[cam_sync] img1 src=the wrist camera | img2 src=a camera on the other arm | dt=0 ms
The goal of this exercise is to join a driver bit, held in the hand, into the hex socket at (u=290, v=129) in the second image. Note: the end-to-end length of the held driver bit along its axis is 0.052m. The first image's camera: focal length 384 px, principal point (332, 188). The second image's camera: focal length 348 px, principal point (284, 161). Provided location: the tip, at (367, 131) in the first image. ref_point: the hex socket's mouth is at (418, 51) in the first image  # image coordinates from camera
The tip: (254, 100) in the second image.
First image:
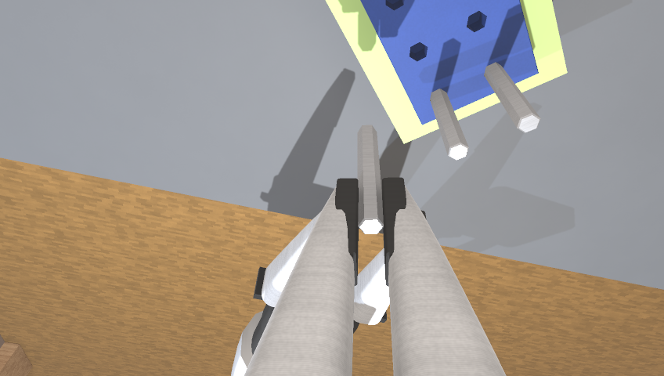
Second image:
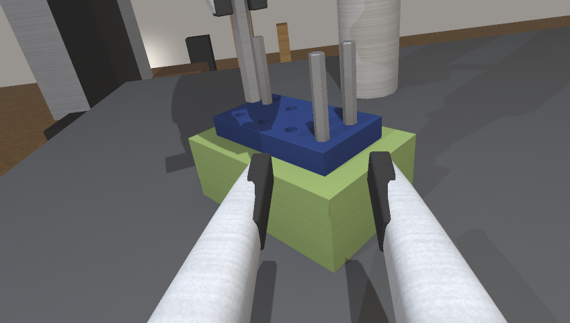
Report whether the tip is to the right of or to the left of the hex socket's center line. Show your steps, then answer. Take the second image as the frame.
Tip at (254, 100), hex socket at (290, 129)
Gap along the axis ≈ 27.4 mm
Pushed straight in, it lands at (262, 153)
Its miss has a component of 30.7 px to the left
Scale that way ≈ 1.92 px/mm
Offset = 30.7 / 1.92 = 16.0 mm
=> Left
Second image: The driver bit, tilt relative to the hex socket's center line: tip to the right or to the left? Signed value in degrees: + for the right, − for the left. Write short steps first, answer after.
Tip at (254, 100)
30 mm back along its center line: (242, 30)
If it were straight, that would be at (242, 30)
The difference has a component of 0.0 px to the right
At about 2.44 px/mm, that's 0.0 / 2.44 = 0.0 mm
Its tail end leans asin(0.0 / 30) = 0° that way
=> 0
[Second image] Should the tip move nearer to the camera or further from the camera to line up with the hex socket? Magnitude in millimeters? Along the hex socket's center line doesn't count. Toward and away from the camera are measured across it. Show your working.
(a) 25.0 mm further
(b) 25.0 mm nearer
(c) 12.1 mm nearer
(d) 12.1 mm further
The second image: tip at (254, 100), hex socket at (290, 129)
The first image: tip at (367, 131), hex socket at (418, 51)
Let g be the gap along the axis, d the offset away from the second image's camera, and s the offset to the right in the second image
s ≈ -16.0 mm
In the second image it looks 14.9 mm out along the axis: 0.92 g + 0.4 d + 0.02 s = 14.9
In the first image it looks 20.1 mm out along the axis: 0.37 g - 0.75 d + 0.55 s = 20.1
Solving: g = 27.4 mm, d = -25.0 mm
=> a
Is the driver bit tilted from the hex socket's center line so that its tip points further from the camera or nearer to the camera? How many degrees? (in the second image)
0 degrees
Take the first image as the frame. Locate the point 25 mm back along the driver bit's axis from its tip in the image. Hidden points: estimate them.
(368, 170)
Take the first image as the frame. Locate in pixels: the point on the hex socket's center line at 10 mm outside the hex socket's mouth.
(421, 61)
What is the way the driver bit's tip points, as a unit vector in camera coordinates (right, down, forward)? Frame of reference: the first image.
[0.05, -0.63, 0.77]
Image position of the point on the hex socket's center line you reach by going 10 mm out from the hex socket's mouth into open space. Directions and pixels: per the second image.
(288, 112)
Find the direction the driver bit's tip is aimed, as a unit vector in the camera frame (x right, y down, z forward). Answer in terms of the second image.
[0.12, 0.87, 0.48]
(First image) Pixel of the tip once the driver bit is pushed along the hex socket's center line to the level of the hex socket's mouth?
(365, 99)
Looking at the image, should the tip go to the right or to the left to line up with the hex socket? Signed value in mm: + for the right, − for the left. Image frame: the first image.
+24.9
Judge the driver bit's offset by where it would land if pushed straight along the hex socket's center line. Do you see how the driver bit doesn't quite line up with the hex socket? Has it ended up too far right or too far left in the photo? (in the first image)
It's ended up too far left.
